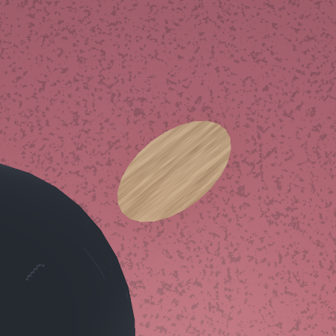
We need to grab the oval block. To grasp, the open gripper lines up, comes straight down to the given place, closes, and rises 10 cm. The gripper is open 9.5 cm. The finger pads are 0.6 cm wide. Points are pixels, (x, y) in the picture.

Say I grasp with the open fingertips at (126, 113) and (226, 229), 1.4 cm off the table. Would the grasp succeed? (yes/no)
yes
